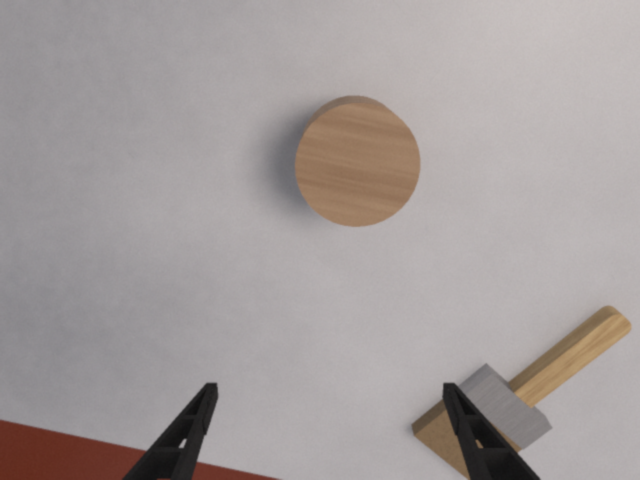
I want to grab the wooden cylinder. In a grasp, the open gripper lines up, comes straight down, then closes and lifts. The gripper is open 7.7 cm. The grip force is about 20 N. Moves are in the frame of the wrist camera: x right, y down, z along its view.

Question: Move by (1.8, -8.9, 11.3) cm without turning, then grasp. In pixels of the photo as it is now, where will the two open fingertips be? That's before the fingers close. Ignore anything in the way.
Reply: (289, 174) and (426, 173)

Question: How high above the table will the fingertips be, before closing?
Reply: 1.9 cm

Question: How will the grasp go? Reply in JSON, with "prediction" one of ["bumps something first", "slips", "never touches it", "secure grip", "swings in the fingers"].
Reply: {"prediction": "secure grip"}
